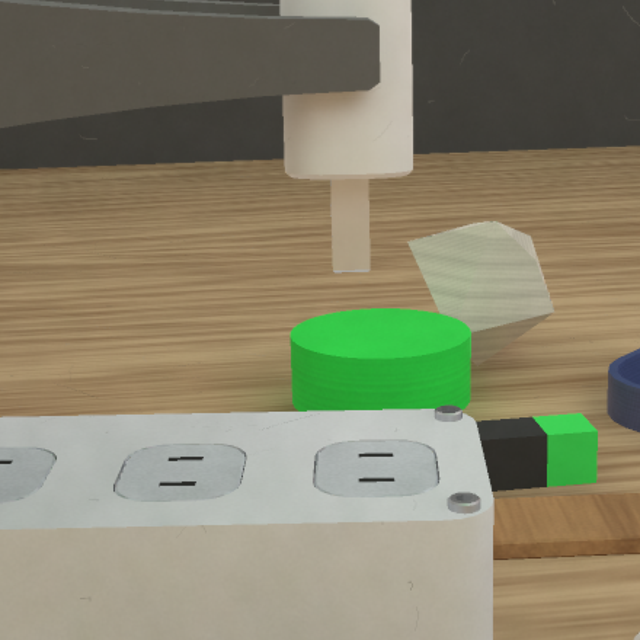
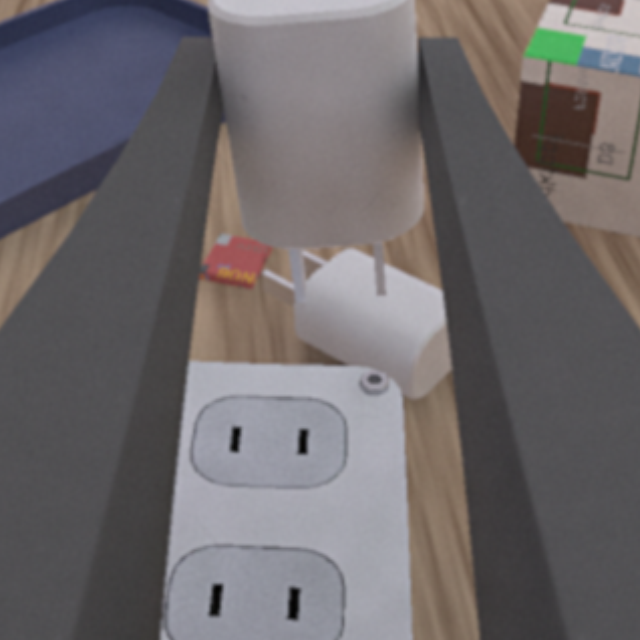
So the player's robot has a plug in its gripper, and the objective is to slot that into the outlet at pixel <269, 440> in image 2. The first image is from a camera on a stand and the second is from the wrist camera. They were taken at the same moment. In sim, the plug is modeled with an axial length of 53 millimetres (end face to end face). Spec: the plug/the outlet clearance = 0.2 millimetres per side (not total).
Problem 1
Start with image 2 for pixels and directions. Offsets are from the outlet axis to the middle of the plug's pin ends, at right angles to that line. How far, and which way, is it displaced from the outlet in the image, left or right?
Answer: 12.7 mm right
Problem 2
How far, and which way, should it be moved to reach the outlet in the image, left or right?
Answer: 12.7 mm left
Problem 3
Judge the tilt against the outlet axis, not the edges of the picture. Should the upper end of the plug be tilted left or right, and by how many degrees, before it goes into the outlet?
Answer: Right, 5 degrees
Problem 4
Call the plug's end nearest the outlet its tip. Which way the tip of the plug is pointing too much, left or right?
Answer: It points too much to the right.
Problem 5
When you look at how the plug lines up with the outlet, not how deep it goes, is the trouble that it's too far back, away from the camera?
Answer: No
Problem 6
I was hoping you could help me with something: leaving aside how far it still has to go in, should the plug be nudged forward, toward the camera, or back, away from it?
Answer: back
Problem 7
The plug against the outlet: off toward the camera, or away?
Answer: toward the camera
